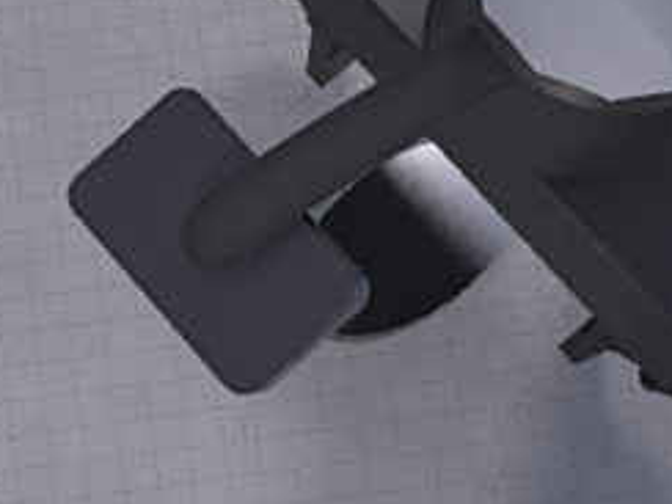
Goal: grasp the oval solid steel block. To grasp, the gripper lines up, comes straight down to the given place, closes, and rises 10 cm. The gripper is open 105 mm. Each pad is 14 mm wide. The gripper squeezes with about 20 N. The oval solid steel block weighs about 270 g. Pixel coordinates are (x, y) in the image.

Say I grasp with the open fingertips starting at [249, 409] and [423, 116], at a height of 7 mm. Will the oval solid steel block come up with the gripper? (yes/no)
no
